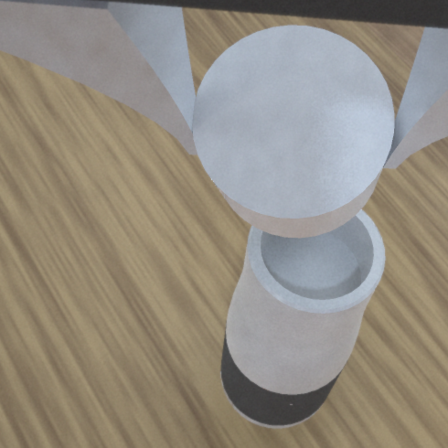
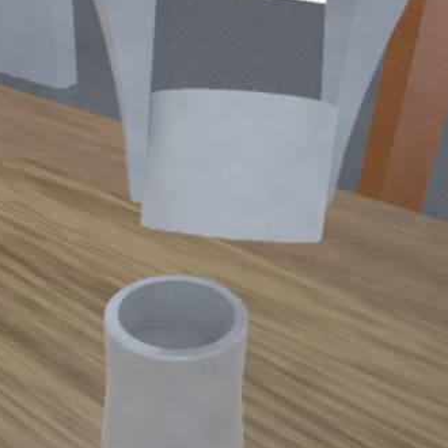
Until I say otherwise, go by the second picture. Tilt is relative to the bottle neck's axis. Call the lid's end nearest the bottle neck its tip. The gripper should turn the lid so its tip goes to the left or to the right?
So the tip goes to the right.

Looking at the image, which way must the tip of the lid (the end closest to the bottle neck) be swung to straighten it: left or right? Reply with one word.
right

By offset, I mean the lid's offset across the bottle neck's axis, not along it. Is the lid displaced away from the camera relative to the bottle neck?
No

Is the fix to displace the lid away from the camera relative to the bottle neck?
Yes

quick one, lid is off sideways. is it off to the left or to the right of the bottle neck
to the right

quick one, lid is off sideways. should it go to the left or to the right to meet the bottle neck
to the left

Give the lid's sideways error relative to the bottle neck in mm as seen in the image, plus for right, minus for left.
+11.8 mm

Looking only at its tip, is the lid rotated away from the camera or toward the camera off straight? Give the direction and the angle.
Toward the camera, 24.0°

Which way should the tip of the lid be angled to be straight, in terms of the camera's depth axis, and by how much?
Away from the camera, 24.0°
